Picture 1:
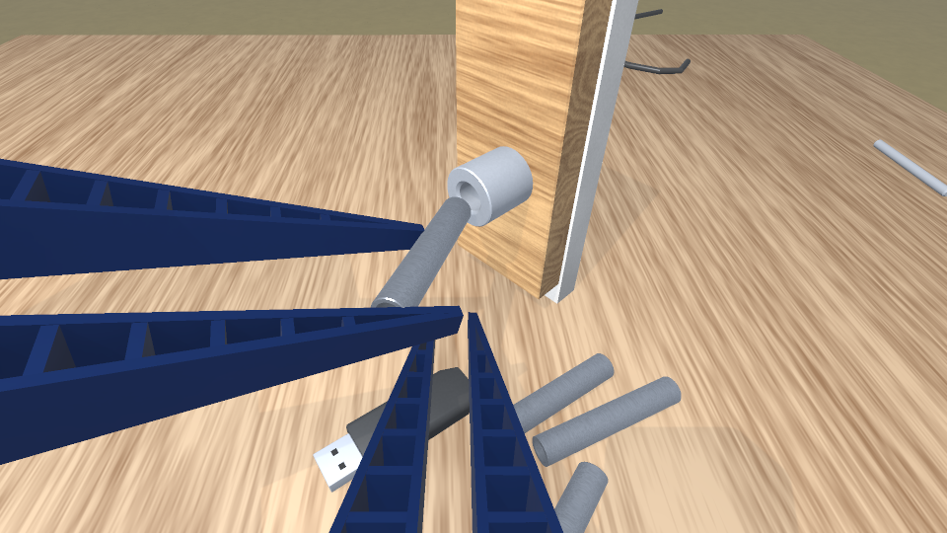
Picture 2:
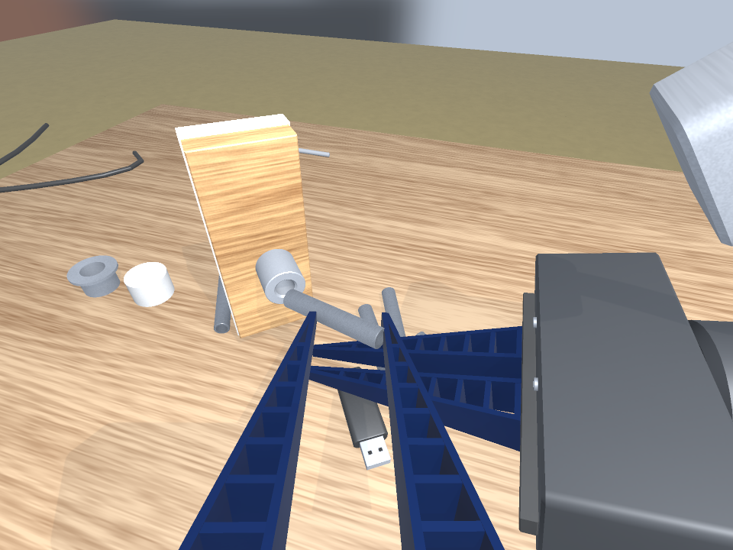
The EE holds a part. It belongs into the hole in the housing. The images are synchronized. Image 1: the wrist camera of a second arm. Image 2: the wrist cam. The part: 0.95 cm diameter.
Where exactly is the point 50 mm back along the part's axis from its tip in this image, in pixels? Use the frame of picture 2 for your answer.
(374, 336)
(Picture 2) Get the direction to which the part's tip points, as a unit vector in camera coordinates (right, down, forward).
[-0.82, -0.29, 0.50]
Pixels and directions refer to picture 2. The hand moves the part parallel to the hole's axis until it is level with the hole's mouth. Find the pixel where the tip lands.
(287, 291)
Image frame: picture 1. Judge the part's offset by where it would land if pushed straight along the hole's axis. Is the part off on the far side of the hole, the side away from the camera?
Yes
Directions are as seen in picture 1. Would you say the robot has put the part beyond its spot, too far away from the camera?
Yes
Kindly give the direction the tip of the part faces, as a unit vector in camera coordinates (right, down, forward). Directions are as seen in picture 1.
[0.27, -0.55, 0.79]
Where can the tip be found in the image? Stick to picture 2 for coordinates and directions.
(290, 298)
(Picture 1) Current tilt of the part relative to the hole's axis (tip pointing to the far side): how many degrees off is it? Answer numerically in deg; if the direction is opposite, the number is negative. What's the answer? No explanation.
27
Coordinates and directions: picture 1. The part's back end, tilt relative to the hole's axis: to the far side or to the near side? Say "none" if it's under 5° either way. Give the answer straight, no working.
Near side
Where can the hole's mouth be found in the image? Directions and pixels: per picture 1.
(467, 198)
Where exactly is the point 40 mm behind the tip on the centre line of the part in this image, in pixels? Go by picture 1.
(410, 282)
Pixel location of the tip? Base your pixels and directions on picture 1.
(456, 210)
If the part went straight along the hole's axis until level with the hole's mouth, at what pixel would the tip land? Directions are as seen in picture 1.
(468, 203)
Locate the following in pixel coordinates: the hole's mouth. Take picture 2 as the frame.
(285, 288)
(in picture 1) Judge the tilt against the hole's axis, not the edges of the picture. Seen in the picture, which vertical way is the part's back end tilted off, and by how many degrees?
Down, 14°
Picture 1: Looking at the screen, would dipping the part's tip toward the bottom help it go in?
Yes
